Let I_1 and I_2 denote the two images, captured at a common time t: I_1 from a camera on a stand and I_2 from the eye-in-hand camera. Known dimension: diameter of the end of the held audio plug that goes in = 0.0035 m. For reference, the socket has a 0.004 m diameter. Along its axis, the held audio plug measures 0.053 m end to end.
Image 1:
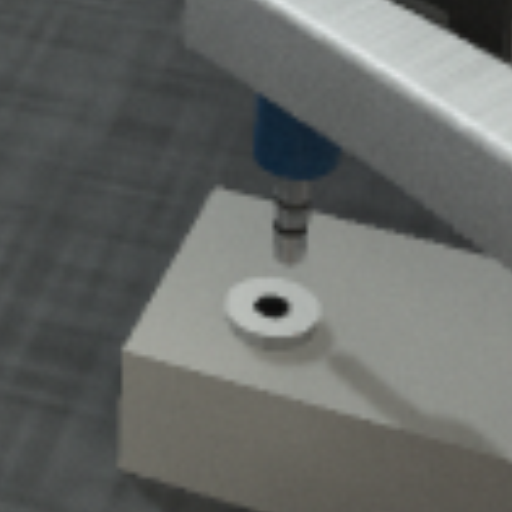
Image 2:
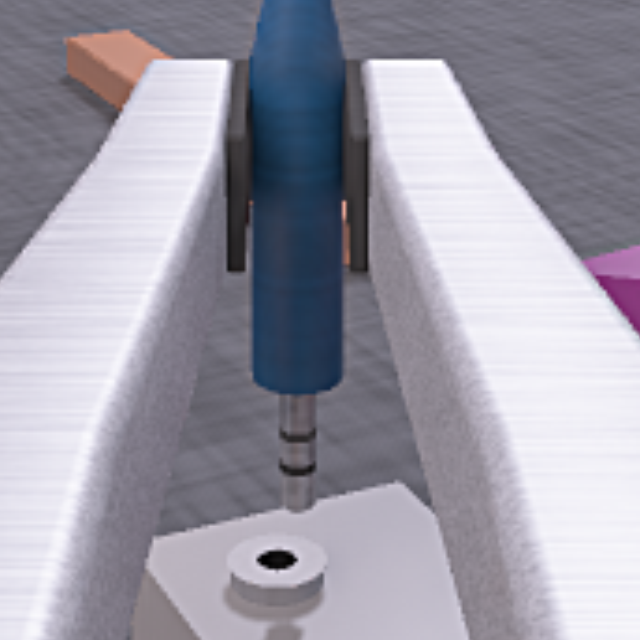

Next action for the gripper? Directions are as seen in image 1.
Move the held audio plug 1.3 mm to the left and 1.6 mm nearer to the camera. Then push it straight in.

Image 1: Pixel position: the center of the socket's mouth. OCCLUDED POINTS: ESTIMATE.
[272, 307]

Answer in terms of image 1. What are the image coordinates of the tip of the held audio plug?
[288, 257]

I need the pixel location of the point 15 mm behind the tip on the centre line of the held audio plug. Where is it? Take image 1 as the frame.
[296, 147]

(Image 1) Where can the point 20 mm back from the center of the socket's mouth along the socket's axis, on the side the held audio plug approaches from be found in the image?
[282, 160]

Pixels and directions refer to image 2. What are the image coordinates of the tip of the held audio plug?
[297, 507]

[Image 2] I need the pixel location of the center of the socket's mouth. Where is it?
[277, 560]

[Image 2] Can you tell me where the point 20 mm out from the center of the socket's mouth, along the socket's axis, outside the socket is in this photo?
[276, 373]

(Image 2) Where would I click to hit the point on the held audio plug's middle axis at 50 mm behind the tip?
[297, 14]

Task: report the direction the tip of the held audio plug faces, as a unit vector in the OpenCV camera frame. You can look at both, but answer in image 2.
[0.00, 0.97, 0.23]

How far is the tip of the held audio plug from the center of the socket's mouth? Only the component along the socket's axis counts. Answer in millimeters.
5.8 mm

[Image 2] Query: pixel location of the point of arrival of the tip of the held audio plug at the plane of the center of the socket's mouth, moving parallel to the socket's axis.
[297, 560]

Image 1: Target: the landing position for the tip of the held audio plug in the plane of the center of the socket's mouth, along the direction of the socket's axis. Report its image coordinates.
[285, 299]
